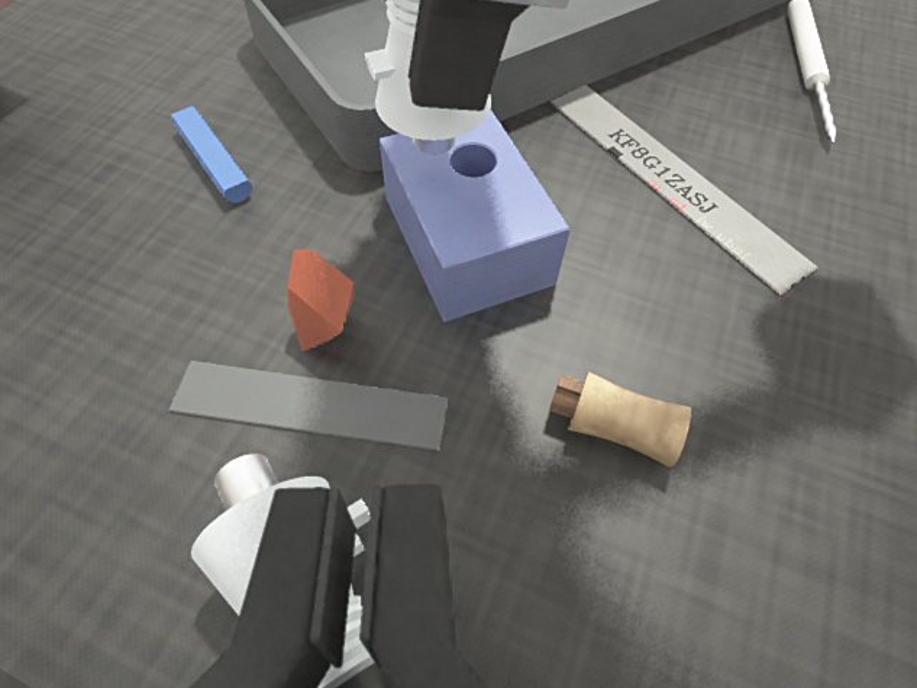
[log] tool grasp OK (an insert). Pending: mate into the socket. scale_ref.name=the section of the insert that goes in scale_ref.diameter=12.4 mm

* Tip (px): (434, 140)
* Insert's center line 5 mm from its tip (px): (434, 126)
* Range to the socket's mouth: 19.1 cm
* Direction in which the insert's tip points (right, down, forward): [-0.02, 0.56, 0.83]
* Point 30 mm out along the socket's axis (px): (477, 71)
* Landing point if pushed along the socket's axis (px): (434, 161)

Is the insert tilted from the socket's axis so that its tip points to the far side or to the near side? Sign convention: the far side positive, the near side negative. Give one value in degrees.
0

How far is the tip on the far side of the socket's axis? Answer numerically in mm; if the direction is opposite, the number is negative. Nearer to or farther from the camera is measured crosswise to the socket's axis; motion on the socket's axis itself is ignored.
-1.3

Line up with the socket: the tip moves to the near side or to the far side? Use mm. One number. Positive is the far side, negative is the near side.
1.3

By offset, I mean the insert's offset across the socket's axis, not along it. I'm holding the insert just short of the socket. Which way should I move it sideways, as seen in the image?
Right.
